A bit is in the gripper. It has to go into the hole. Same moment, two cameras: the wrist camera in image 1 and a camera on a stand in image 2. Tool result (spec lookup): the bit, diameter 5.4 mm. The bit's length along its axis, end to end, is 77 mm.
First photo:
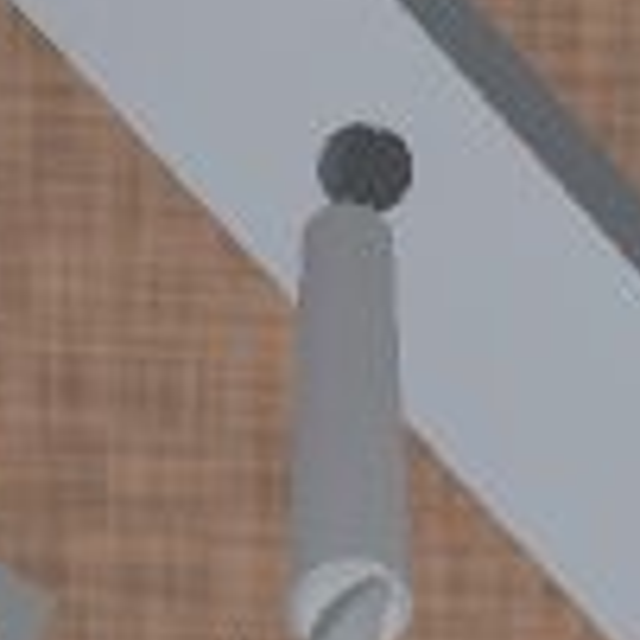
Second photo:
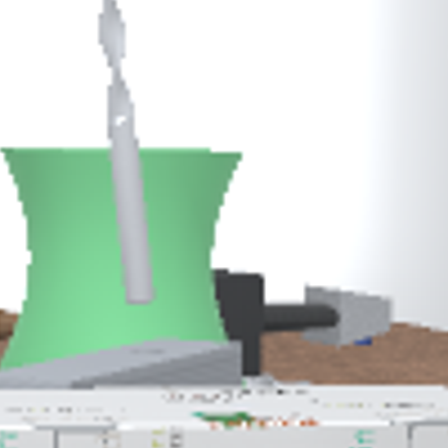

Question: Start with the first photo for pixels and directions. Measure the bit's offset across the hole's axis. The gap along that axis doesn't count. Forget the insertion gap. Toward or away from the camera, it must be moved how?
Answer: Toward the camera
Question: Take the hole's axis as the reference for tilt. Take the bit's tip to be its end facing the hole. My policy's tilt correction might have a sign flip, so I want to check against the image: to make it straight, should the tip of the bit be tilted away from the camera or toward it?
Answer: The tip should be tilted away from the camera.
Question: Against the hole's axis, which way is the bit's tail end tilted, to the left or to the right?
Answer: right
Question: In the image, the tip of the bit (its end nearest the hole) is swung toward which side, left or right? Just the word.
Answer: left
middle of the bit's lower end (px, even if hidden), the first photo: x=347, y=239
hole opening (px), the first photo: x=365, y=169
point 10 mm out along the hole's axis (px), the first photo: x=354, y=220
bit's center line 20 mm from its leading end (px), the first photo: x=348, y=431
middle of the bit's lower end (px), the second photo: x=140, y=302
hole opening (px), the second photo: x=147, y=352
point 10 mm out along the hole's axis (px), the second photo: x=148, y=299
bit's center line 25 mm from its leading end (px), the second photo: x=126, y=168
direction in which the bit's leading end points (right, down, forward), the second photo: [0.10, 0.93, 0.36]
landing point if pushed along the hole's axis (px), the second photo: x=139, y=352
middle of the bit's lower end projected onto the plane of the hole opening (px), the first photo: x=357, y=190
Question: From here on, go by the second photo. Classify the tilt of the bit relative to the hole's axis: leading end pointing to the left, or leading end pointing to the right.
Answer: right
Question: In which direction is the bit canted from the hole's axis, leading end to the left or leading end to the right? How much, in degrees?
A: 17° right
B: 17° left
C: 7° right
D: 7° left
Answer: C
